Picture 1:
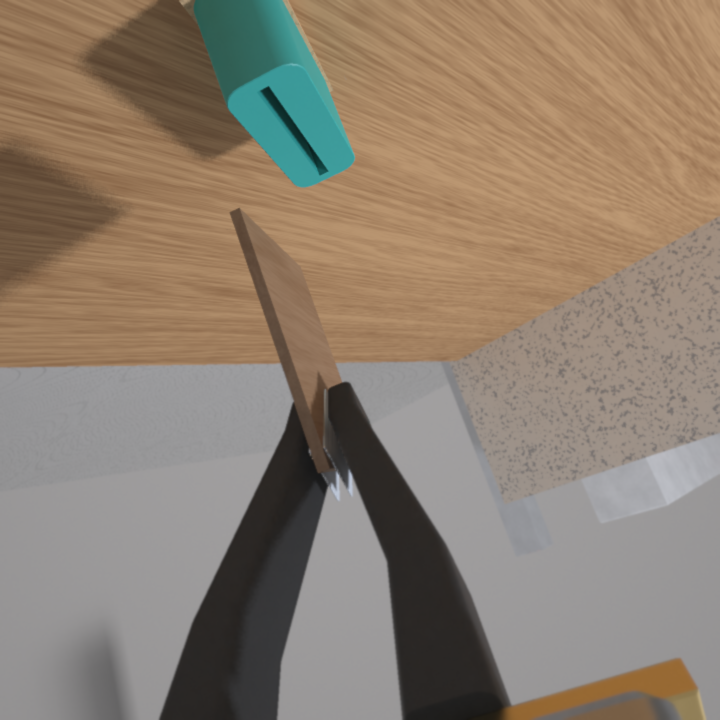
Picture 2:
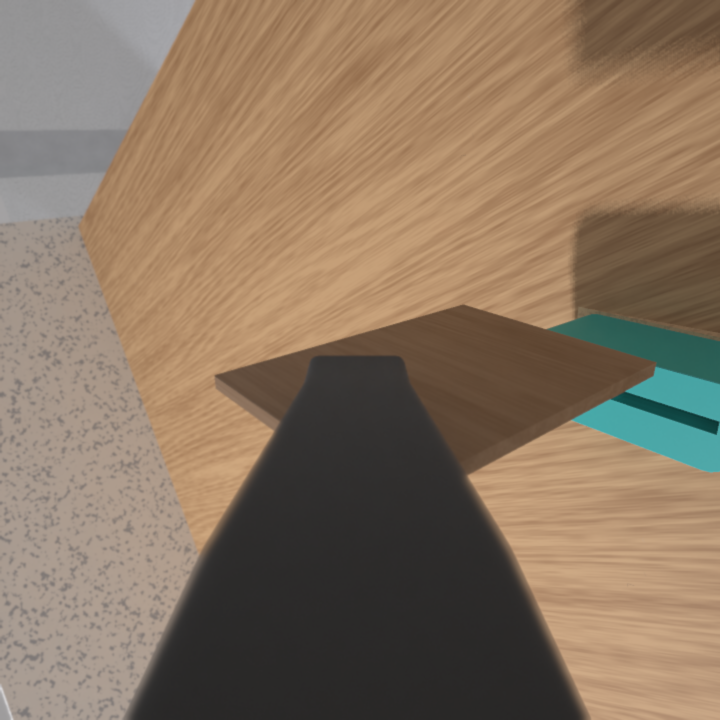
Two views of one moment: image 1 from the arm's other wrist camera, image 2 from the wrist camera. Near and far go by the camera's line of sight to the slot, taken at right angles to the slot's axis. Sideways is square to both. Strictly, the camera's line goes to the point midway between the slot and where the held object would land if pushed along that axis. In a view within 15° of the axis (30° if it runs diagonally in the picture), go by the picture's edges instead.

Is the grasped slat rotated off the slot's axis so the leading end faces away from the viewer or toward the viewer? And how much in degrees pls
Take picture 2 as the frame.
Away, 1°
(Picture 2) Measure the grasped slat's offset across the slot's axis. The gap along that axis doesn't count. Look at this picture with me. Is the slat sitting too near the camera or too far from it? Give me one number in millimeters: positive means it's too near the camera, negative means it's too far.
+10 mm
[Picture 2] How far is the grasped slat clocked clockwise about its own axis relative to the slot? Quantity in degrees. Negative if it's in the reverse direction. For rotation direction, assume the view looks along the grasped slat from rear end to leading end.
+2
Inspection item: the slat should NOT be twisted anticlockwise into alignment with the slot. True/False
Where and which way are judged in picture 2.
False
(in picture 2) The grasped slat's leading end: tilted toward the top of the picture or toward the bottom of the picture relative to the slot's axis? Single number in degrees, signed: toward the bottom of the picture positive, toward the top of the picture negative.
-1
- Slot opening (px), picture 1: (297, 137)
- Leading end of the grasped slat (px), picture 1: (269, 242)
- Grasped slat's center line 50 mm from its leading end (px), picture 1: (311, 362)
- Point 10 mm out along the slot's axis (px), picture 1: (306, 160)
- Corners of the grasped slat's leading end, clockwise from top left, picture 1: (229, 211), (239, 207), (300, 266), (292, 269)
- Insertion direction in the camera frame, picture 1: [-0.34, -0.92, 0.19]
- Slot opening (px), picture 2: (612, 394)
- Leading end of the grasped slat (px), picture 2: (546, 335)
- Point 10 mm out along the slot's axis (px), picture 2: (595, 402)
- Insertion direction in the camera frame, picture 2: [0.79, -0.23, 0.57]
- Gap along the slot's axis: 31 mm
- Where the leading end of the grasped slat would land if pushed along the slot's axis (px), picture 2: (604, 315)
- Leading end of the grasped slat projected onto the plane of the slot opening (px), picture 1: (245, 173)
